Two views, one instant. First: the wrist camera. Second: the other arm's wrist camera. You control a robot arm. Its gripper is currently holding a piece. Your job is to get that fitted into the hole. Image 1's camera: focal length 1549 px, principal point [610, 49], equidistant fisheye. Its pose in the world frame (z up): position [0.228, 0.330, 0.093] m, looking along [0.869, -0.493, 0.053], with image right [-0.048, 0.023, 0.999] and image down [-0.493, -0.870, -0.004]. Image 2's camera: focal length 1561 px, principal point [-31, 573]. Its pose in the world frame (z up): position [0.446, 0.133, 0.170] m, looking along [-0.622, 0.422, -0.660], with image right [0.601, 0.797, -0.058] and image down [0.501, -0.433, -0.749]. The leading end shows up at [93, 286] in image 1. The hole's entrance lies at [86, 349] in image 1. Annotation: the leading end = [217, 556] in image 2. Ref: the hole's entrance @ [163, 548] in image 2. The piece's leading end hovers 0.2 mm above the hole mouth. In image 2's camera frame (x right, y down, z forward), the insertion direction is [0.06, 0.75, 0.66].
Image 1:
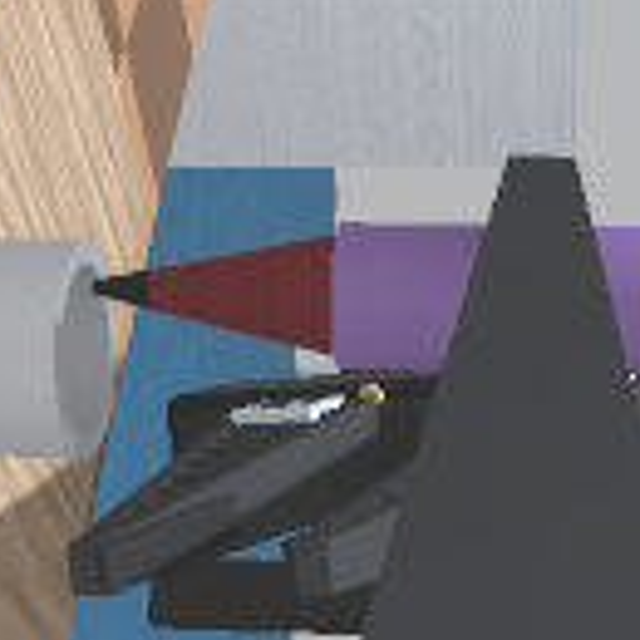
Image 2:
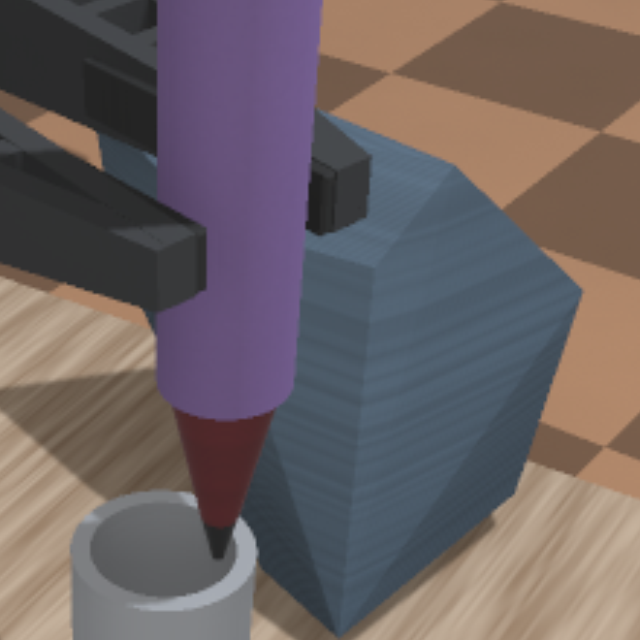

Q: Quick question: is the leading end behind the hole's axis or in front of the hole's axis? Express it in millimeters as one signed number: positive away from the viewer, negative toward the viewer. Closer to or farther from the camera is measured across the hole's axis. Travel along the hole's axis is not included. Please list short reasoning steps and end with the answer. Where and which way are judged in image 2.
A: Image 2: leading end at [217, 556], hole at [163, 548]
Image 1: leading end at [93, 286], hole at [86, 349]
Let g be the gap along the axis, d the offset away from image 2's camera, and s the offset to the right in image 2
s ≈ 6.5 mm
In image 2 it looks -0.8 mm out along the axis: 0.76 g + 0.65 d - 0.01 s = -0.8
In image 1 it looks 0.6 mm out along the axis: 0.96 g - 0.28 d + 0.02 s = 0.6
Solving: g = 0.1 mm, d = -1.3 mm
=> -1.3

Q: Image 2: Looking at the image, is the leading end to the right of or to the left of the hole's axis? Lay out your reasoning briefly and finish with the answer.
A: Leading end at [217, 556], hole at [163, 548]
Gap along the axis ≈ 0.2 mm
Pushed straight in, it lands at [217, 557]
Its miss has a component of 55.1 px to the right
Scale that way ≈ 8.54 px/mm
Offset = 55.1 / 8.54 = 6.5 mm
=> Right

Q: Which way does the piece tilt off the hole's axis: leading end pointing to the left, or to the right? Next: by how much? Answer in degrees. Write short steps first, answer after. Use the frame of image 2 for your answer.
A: Leading end at [217, 556]
50 mm back along its center line: [232, 167]
If it were straight, that would be at [242, 164]
The difference has a component of 9.4 px to the left
At about 10.51 px/mm, that's 9.4 / 10.51 = 0.9 mm
Its back end leans asin(0.9 / 50) = 1° that way, so its leading end points to the right
=> 1 degree right
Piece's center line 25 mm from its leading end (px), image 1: [336, 295]
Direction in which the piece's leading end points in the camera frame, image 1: [-1.00, -0.02, -0.06]
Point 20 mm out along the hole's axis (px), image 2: [167, 410]
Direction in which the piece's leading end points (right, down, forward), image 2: [0.08, 0.74, 0.67]
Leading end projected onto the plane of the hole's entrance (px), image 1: [92, 286]

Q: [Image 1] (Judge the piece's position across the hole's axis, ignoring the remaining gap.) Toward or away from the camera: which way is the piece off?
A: Away from the camera

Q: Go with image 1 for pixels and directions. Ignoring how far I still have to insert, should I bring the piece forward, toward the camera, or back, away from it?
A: I should bring it forward.
